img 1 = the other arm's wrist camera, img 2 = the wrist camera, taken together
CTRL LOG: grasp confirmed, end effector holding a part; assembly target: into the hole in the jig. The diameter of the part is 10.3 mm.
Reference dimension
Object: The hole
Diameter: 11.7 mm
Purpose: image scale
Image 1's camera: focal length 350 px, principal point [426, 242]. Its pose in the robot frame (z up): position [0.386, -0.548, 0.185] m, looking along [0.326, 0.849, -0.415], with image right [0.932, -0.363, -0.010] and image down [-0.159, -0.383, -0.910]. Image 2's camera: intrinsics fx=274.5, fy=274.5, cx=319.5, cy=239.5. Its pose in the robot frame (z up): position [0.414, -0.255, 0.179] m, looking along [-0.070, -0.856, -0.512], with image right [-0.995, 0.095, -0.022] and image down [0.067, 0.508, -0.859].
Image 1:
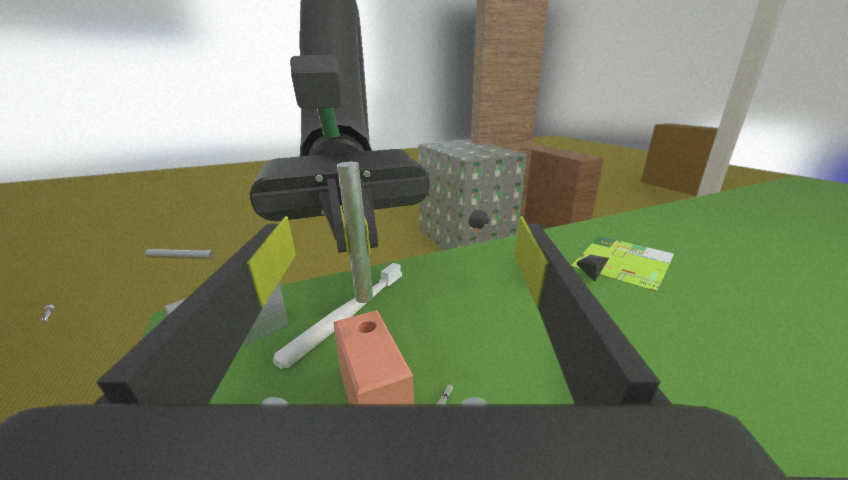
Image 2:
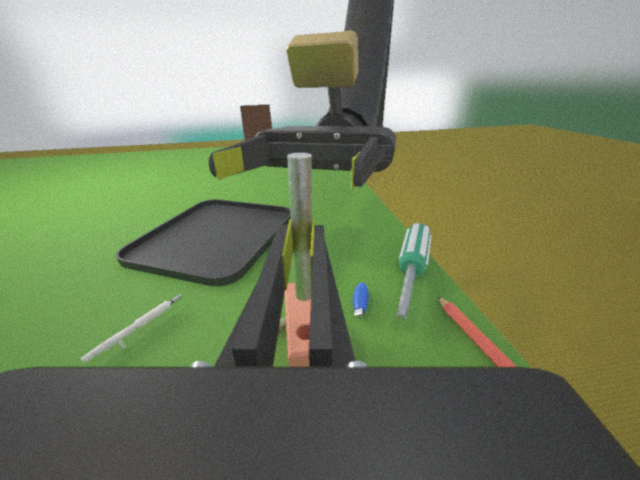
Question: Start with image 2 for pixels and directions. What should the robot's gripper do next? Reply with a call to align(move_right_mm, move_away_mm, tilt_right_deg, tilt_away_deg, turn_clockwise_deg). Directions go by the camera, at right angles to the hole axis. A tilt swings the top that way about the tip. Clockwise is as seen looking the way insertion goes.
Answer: align(-0.4, -5.2, -1, -1, 0)
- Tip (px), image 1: [364, 297]
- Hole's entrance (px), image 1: [366, 326]
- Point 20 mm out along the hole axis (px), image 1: [363, 299]
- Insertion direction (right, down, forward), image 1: [0.01, 0.91, 0.41]
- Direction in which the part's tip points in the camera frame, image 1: [0.02, 0.90, 0.44]
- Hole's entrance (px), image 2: [306, 331]
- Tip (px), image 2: [304, 295]
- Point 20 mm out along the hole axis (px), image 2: [304, 307]
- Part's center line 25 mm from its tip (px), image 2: [303, 258]
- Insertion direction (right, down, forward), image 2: [0.02, 0.86, 0.51]
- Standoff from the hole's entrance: 24 mm
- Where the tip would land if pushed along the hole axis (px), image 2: [306, 324]
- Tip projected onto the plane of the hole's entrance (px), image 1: [367, 331]

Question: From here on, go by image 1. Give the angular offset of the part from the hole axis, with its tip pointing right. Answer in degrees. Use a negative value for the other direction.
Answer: 1
